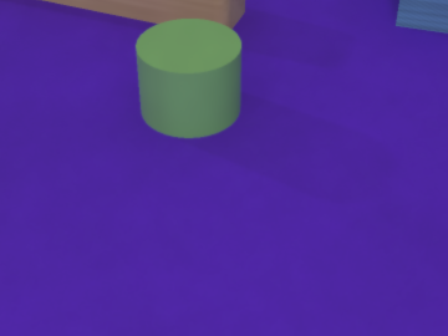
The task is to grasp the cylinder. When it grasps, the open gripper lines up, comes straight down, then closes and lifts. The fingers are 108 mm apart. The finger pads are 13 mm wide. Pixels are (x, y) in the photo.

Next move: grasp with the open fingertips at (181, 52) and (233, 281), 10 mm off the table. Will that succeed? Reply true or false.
true
